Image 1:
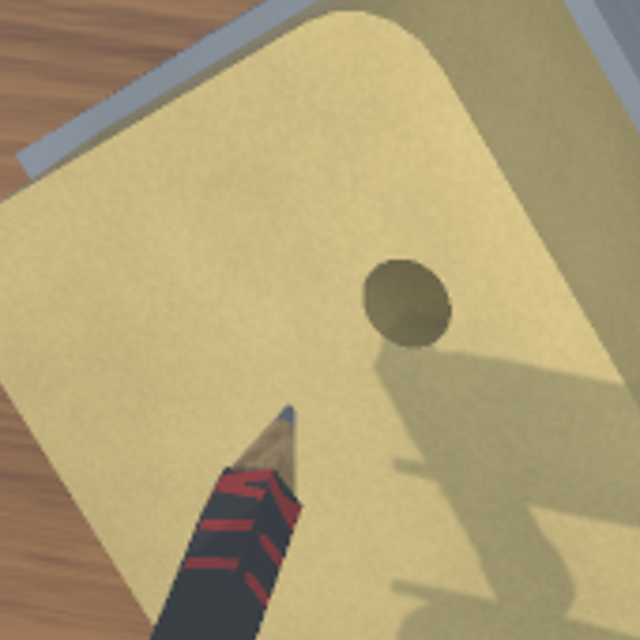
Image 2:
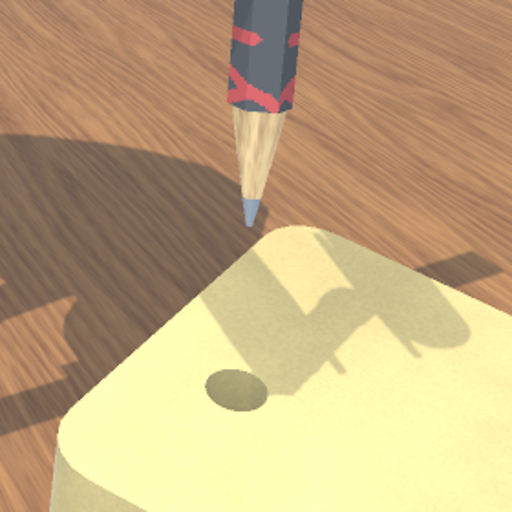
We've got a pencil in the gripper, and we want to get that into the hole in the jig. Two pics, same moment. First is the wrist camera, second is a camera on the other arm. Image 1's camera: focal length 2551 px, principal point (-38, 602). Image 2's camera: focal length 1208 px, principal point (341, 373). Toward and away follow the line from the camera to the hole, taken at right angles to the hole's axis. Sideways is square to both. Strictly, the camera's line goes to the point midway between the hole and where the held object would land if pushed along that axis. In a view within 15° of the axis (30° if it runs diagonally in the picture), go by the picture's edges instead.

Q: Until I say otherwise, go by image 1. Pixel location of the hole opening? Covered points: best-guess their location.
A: (406, 303)
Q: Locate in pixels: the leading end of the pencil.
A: (289, 408)
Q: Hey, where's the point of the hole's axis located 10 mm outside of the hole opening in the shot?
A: (362, 345)
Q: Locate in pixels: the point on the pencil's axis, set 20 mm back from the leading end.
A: (244, 527)
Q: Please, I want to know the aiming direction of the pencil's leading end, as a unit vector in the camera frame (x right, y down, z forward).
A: [0.29, -0.56, 0.78]
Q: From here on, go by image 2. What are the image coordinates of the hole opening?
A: (236, 389)
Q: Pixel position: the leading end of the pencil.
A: (249, 225)
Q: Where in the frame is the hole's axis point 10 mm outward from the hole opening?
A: (248, 339)
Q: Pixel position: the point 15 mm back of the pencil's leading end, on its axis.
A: (258, 116)
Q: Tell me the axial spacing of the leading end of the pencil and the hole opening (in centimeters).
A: 2.92
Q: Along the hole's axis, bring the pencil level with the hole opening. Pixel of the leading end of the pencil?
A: (215, 385)
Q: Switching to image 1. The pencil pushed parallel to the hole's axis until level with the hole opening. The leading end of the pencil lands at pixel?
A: (424, 281)
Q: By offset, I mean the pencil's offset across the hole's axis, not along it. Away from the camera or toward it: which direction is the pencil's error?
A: Toward the camera.
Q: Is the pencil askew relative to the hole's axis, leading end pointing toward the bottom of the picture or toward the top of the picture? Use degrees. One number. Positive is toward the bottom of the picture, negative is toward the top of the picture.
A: -14
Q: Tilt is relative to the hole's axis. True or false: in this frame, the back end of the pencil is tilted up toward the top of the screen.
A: False
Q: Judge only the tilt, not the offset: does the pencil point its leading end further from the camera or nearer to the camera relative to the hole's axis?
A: further
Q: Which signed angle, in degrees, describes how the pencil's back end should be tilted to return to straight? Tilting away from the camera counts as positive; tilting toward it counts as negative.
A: +9°
